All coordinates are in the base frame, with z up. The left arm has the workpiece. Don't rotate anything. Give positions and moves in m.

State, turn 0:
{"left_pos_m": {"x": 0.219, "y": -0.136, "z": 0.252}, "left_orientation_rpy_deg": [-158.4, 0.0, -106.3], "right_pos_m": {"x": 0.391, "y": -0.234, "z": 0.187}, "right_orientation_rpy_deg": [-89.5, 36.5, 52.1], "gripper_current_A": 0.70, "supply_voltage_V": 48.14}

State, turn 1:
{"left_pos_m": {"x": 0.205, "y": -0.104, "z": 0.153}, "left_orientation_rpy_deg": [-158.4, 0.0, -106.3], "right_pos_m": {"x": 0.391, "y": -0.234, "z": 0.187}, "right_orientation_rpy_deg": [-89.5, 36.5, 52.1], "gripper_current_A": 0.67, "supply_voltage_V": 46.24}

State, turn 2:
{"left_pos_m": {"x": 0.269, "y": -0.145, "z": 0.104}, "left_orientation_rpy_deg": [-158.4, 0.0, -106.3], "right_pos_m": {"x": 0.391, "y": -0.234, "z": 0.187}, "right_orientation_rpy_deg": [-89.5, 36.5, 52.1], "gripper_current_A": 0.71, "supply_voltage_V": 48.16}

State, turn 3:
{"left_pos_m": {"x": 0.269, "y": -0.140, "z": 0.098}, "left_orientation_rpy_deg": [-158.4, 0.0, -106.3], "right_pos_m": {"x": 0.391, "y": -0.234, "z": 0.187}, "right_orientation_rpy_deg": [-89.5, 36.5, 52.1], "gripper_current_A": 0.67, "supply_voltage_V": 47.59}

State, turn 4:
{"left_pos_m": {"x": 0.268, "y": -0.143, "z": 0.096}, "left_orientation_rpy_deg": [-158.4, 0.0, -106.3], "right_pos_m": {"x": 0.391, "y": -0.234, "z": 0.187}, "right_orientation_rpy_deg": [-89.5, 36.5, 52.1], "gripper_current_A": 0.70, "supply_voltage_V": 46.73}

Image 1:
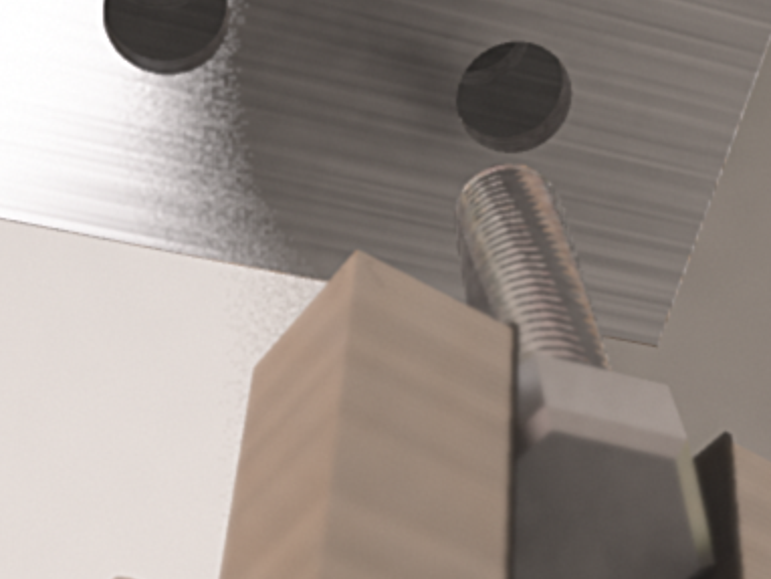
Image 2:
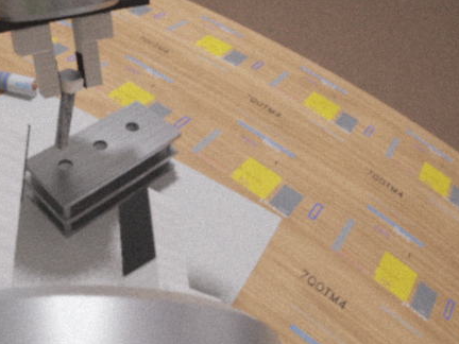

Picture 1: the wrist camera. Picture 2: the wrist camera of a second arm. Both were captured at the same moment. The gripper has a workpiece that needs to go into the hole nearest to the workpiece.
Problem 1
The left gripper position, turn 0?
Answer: {"x": 0.219, "y": -0.136, "z": 0.252}

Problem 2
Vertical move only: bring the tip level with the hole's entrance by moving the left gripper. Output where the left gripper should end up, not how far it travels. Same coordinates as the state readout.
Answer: {"x": 0.268, "y": -0.143, "z": 0.082}

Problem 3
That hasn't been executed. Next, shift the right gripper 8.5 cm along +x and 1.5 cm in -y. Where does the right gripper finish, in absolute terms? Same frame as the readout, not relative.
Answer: {"x": 0.476, "y": -0.249, "z": 0.187}
